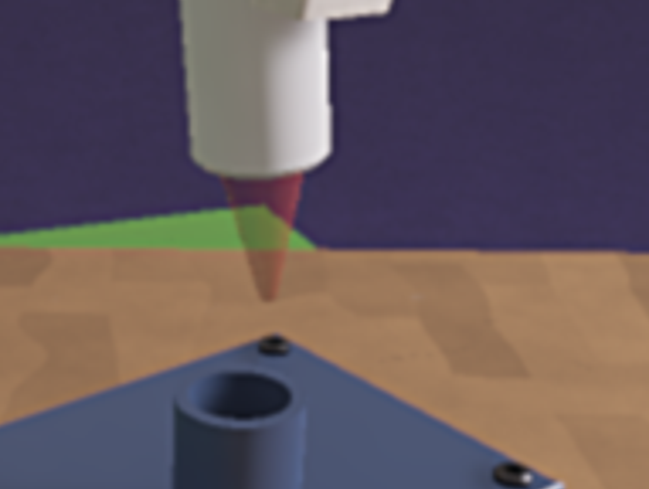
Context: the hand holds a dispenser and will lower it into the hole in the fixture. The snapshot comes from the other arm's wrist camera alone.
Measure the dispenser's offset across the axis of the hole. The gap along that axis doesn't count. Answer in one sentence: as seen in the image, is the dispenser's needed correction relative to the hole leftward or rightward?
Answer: Its needed correction is leftward.
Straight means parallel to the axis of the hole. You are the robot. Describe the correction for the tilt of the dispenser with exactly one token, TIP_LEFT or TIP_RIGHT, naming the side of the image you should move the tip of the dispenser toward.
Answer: TIP_LEFT
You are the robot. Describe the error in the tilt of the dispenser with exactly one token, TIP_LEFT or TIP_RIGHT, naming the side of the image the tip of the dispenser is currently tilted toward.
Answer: TIP_RIGHT
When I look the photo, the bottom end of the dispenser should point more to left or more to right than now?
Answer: left
